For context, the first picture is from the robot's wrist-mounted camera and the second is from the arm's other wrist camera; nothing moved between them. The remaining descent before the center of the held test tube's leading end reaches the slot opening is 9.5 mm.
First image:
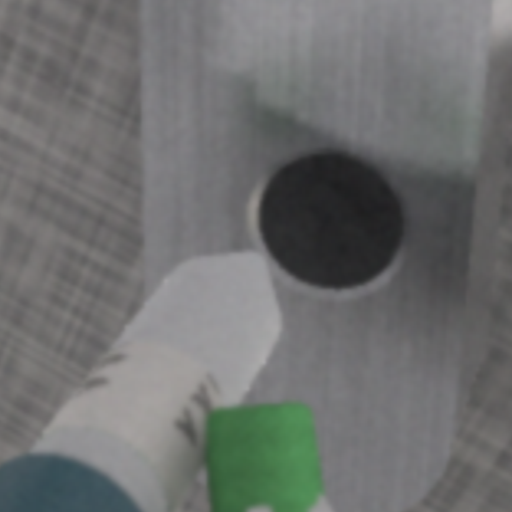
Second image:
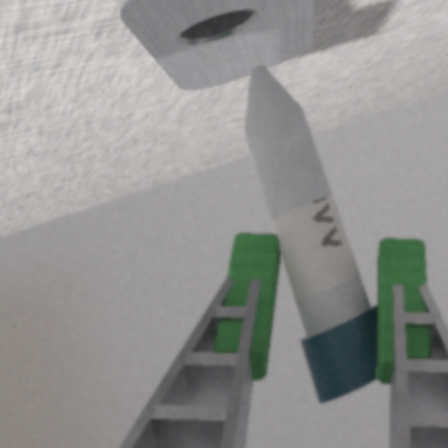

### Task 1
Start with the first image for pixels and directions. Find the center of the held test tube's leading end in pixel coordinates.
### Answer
[252, 264]
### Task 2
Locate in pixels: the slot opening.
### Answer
[327, 226]
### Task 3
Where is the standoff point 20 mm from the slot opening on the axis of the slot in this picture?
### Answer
[268, 316]
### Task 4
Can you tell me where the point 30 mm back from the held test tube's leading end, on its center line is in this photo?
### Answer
[129, 441]
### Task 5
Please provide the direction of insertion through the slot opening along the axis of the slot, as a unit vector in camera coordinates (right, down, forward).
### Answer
[0.43, -0.42, 0.80]
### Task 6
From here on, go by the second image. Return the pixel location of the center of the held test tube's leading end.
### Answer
[257, 68]
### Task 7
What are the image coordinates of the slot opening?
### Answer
[218, 27]
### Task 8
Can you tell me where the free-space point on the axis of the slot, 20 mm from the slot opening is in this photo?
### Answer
[250, 136]
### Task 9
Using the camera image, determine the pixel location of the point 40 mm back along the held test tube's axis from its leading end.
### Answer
[335, 311]
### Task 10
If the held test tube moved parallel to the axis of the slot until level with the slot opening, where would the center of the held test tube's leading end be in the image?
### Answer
[242, 19]
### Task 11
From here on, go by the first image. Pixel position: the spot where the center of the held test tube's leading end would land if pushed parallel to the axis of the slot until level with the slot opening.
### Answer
[280, 225]
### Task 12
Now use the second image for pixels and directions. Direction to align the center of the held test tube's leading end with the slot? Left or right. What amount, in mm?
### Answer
Left, 4.4 mm
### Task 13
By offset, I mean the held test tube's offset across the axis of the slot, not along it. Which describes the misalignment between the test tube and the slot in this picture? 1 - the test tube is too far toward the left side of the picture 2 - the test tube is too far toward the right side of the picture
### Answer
2
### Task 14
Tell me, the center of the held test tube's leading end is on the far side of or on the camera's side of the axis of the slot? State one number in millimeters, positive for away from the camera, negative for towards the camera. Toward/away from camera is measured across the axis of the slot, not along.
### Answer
-0.5
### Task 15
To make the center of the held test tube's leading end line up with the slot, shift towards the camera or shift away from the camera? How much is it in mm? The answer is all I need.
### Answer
Away, 0.5 mm
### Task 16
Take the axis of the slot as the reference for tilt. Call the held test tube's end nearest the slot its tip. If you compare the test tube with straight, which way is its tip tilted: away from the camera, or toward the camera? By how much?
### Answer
Away from the camera, 2 degrees
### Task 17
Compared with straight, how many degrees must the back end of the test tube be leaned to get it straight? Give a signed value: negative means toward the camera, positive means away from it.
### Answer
+2°
